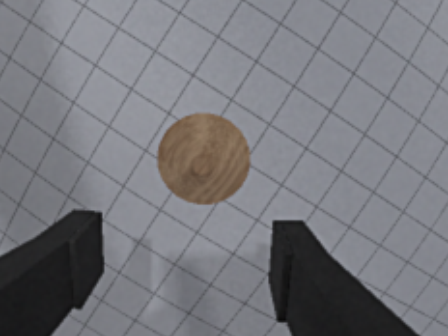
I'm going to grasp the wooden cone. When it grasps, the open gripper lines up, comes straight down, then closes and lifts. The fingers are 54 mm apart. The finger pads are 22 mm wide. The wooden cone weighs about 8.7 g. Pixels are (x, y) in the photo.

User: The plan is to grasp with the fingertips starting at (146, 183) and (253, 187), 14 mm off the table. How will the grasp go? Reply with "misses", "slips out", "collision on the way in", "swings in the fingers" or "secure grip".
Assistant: slips out
